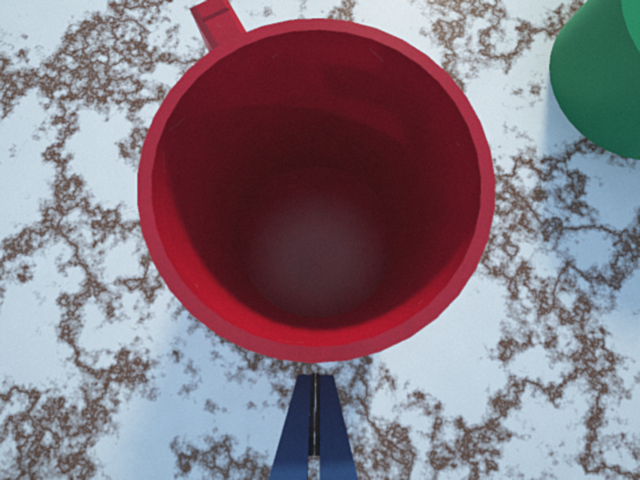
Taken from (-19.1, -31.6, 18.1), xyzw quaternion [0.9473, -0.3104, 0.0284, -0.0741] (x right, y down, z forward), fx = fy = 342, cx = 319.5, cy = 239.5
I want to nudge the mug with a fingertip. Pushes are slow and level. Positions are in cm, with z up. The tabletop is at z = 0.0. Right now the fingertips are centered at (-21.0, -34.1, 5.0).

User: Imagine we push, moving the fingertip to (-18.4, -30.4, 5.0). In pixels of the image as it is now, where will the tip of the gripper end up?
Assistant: (313, 257)

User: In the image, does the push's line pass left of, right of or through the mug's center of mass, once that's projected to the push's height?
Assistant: Through it

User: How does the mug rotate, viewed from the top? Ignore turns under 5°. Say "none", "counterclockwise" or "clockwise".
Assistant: none
